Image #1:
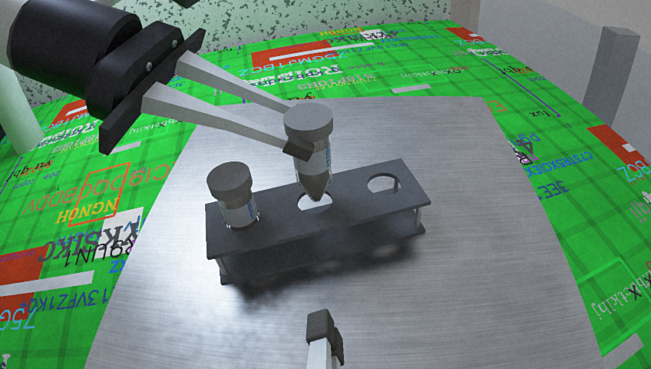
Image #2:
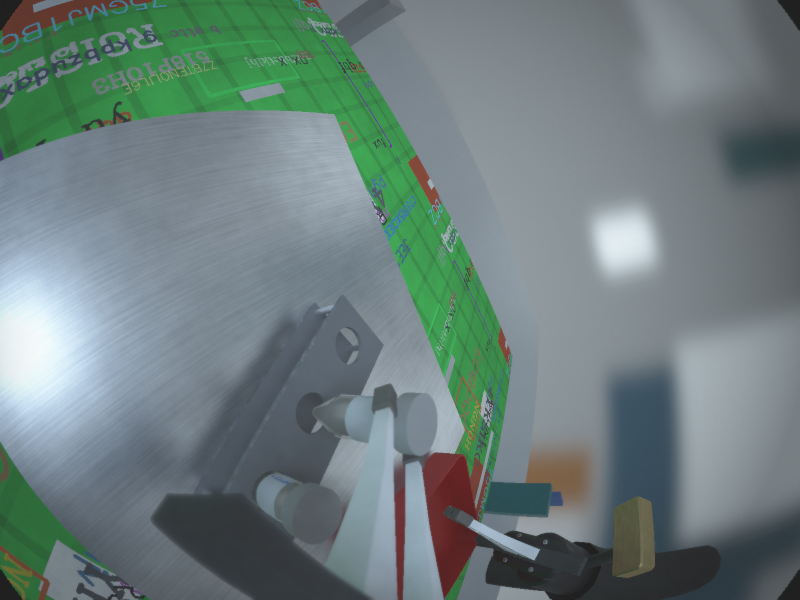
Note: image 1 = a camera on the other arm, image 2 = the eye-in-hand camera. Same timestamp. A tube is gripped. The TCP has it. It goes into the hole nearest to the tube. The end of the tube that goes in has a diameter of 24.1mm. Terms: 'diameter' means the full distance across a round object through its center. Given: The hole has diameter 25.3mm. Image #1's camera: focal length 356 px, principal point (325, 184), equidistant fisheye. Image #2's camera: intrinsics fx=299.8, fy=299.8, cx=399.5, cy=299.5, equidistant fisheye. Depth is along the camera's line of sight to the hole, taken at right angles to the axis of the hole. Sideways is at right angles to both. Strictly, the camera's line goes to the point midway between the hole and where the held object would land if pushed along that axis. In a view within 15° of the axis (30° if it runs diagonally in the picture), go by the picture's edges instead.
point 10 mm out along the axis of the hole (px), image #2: (324, 414)
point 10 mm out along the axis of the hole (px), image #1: (313, 190)
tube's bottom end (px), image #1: (316, 199)
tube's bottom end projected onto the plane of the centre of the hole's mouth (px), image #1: (316, 200)
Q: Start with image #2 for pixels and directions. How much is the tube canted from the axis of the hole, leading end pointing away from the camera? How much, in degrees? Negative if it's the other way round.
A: -3
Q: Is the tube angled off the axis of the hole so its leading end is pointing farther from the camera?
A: no
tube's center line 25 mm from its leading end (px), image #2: (346, 416)
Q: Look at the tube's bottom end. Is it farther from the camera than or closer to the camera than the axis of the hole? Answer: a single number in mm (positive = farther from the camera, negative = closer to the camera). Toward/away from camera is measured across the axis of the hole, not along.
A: 1.0
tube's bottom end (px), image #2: (316, 412)
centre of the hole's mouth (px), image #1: (314, 200)
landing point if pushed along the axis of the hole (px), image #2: (314, 412)
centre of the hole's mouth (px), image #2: (313, 413)
